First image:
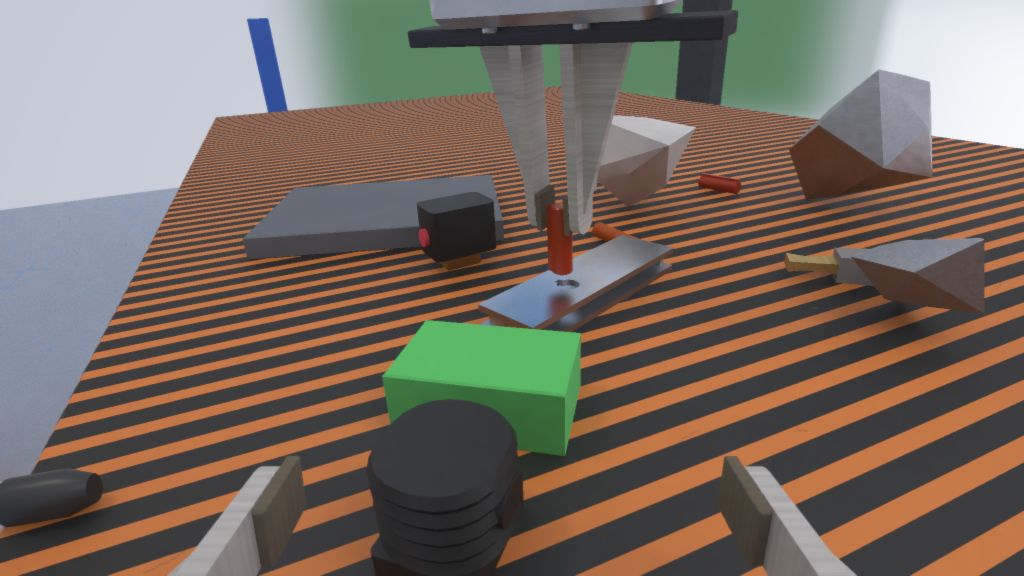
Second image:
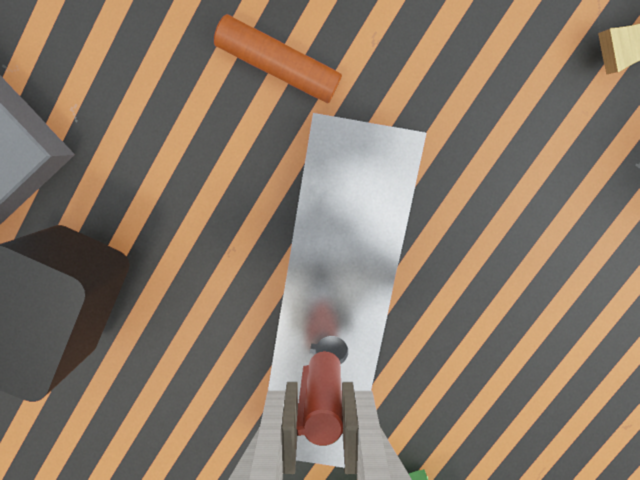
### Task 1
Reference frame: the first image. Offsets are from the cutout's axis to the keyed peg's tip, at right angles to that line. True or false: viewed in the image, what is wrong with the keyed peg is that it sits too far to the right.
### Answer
False
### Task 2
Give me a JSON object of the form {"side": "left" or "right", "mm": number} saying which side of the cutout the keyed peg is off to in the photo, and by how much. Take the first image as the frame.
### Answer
{"side": "left", "mm": 2.3}
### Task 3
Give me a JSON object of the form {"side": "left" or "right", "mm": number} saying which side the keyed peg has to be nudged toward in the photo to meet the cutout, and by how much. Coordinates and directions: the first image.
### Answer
{"side": "right", "mm": 2.3}
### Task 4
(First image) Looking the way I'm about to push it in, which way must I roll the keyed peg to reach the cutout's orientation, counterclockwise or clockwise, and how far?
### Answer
Clockwise, 19°.
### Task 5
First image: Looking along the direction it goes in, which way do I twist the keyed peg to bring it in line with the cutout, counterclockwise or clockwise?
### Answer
Twist it 19° clockwise.
